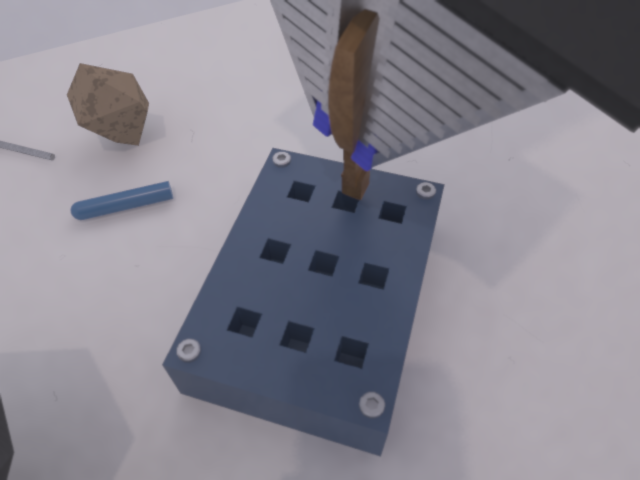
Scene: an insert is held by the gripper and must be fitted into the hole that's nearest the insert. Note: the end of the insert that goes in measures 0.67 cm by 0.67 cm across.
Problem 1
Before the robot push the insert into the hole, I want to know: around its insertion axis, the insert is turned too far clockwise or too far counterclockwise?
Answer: Too far clockwise
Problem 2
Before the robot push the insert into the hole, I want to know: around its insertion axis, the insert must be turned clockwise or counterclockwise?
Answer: Counterclockwise
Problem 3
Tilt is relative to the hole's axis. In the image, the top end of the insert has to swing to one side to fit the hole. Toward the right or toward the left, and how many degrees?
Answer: Toward the right, 1.8°
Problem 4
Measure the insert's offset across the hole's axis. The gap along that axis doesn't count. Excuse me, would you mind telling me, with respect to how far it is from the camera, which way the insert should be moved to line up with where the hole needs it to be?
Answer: Nearer the camera
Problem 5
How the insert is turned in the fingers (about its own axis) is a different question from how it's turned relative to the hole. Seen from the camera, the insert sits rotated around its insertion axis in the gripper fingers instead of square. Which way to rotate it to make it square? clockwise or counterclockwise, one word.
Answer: clockwise
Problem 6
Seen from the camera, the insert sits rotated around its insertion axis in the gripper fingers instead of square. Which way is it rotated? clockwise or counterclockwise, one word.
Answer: counterclockwise
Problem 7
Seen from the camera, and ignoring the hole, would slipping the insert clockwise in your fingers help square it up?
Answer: Yes
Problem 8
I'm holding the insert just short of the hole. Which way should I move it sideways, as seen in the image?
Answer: Left.
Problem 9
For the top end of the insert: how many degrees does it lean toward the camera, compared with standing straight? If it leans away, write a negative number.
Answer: +9.8°
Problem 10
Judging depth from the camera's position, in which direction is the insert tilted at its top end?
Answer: Toward the camera's position
